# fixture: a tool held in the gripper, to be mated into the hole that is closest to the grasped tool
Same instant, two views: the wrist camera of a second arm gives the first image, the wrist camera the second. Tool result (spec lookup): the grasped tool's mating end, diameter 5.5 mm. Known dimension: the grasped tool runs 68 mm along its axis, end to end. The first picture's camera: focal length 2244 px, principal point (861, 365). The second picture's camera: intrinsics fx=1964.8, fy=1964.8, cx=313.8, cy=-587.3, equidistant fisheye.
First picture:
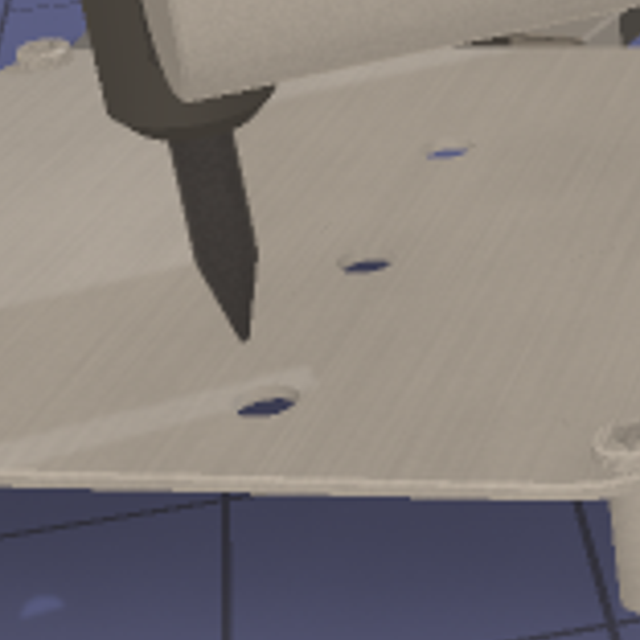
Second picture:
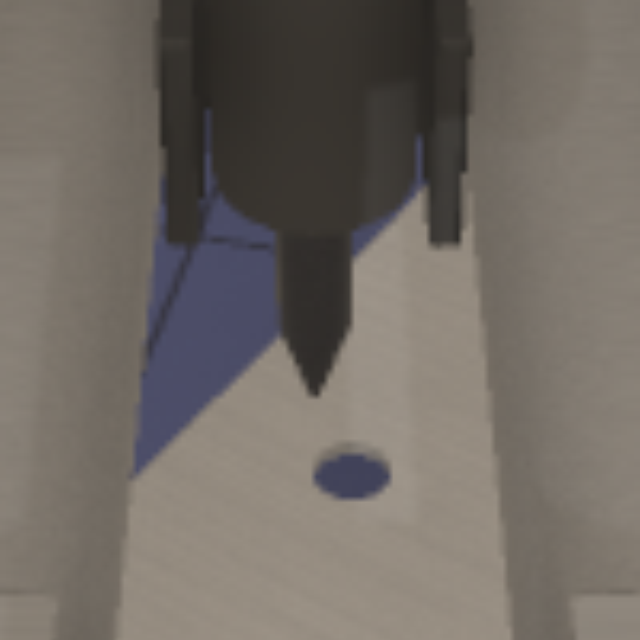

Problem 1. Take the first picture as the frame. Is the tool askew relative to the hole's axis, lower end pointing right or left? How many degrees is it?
1° right

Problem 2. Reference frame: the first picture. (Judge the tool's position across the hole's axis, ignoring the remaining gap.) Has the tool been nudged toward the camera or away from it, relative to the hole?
Toward it

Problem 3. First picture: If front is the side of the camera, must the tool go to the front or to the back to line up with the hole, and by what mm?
To the back, 3.0 mm.

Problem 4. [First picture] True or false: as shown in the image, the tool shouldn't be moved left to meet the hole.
True

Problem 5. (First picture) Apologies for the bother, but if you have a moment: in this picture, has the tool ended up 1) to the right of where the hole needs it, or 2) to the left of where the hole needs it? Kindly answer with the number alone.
2
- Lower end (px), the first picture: (244, 339)
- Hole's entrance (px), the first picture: (265, 400)
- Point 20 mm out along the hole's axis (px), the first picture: (226, 201)
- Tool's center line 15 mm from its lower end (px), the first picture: (211, 185)
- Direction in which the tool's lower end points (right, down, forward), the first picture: [0.06, 0.88, 0.48]
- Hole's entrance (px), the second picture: (352, 471)
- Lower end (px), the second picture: (314, 394)
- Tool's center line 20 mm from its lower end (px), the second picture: (314, 203)
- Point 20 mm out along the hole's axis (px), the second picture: (355, 296)
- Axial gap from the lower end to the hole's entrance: 8.0 mm
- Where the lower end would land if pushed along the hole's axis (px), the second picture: (314, 459)
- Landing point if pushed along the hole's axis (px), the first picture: (259, 417)

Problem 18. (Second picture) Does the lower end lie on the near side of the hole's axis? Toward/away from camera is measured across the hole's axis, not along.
No

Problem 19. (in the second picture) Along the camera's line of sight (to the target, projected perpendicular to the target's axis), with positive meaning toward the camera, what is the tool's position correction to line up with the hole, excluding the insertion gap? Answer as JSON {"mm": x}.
{"mm": 1.2}
